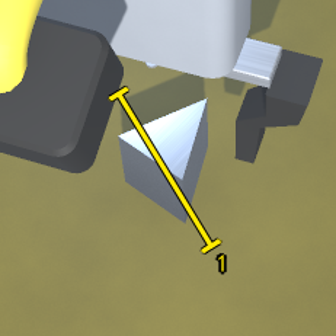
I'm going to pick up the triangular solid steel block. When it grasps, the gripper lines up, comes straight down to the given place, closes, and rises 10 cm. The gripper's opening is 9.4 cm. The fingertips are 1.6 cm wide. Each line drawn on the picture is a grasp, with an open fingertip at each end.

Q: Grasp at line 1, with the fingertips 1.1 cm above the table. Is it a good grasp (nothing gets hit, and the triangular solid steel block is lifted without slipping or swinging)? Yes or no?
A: Yes
